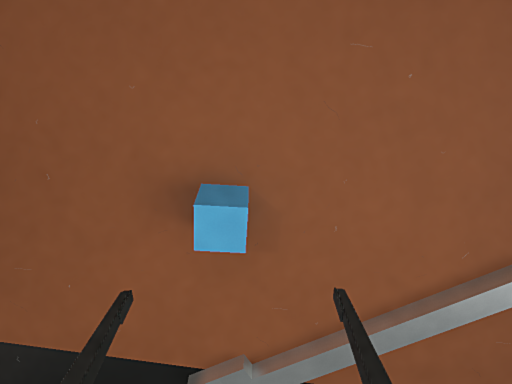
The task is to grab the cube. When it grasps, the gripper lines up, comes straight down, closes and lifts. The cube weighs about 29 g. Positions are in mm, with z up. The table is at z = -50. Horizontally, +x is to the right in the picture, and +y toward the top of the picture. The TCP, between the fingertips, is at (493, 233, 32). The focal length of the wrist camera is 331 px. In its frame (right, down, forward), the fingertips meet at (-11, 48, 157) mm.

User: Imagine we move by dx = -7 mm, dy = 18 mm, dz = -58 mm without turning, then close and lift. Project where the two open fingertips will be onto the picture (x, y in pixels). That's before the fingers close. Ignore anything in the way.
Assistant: (148, 206) and (304, 205)

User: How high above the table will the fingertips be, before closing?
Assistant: 24 mm

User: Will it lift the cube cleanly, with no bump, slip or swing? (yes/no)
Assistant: yes
